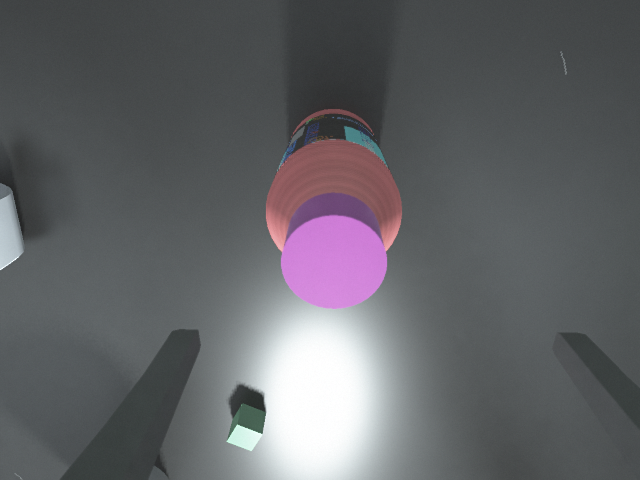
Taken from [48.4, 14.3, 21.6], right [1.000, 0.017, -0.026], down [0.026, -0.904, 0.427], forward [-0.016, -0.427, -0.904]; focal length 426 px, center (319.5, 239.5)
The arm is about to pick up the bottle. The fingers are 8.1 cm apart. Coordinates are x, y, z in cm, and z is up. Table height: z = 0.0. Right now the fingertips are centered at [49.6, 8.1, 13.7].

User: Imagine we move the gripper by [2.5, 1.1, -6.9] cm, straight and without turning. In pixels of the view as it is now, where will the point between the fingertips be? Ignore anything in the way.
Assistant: [427, 195]

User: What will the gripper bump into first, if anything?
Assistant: The bottle

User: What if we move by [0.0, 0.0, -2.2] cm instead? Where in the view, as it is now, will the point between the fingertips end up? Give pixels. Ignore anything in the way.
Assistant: [367, 287]
